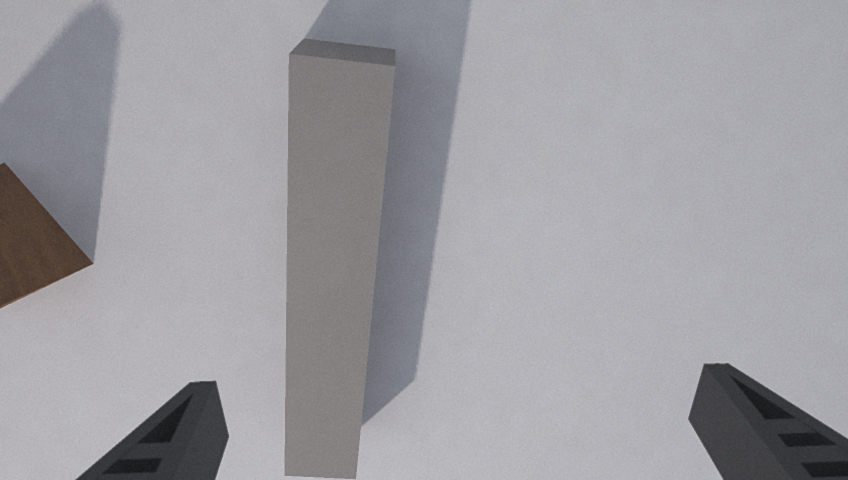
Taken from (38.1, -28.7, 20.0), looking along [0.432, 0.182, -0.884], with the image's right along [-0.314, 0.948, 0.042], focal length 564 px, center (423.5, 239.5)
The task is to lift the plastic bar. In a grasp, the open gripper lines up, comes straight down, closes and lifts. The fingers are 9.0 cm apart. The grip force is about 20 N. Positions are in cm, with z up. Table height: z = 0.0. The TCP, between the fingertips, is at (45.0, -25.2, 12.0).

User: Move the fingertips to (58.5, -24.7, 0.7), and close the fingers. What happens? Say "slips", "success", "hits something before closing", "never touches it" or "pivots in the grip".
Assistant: success
